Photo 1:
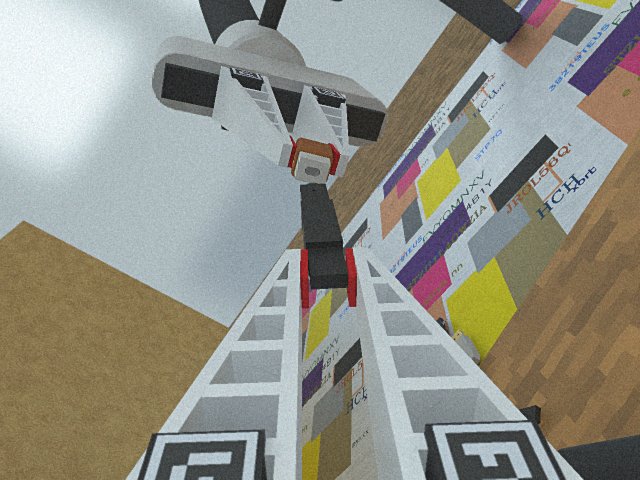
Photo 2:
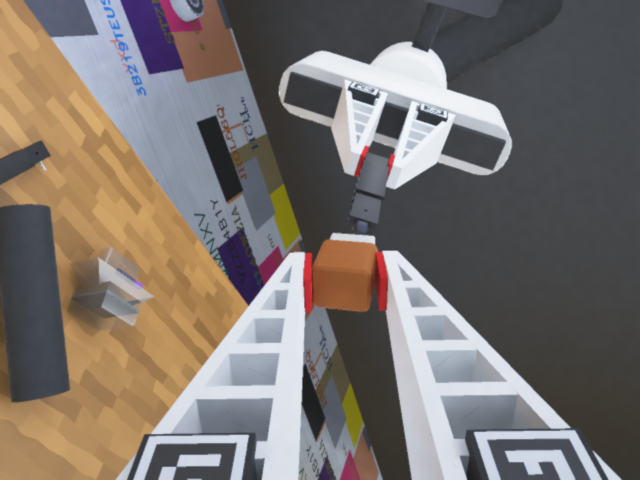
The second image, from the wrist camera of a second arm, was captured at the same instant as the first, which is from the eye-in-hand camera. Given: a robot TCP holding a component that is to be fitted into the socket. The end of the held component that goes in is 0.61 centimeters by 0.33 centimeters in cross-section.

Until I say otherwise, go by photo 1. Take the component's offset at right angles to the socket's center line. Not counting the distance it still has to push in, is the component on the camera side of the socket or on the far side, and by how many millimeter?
On the far side, 1.0 mm.
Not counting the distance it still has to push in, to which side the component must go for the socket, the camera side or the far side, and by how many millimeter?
To the camera side, 1.0 mm.
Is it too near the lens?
No
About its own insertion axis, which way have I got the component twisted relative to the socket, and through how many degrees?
Counterclockwise, through 16.3 degrees.
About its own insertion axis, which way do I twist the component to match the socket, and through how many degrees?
Clockwise, through 16.3 degrees.
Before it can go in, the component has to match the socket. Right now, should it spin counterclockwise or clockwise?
clockwise
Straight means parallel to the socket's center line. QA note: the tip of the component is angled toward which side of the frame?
Left
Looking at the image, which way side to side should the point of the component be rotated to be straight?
Right
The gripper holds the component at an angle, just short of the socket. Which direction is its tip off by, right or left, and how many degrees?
Left, 2.4 degrees
